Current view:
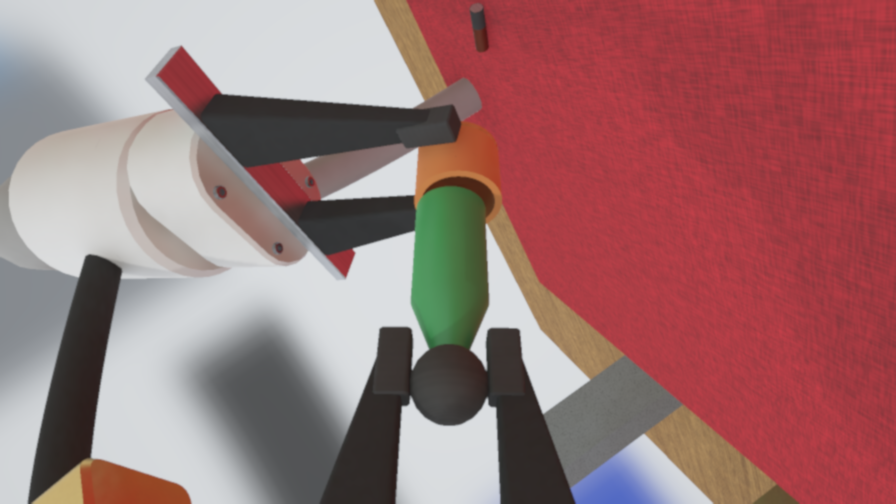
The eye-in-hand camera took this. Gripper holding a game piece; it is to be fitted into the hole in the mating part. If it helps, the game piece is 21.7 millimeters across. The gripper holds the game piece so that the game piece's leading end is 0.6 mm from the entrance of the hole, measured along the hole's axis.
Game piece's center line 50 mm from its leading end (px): (449, 355)
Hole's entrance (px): (458, 203)

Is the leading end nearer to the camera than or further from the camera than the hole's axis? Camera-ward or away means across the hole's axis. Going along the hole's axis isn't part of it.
Further
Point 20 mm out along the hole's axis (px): (458, 253)
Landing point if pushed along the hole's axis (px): (450, 208)
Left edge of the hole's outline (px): (421, 202)
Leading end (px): (450, 209)
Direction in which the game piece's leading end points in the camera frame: [0.01, -0.80, 0.60]
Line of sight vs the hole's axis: 47°

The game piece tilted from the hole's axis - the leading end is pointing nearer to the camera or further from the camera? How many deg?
0°
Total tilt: 0°
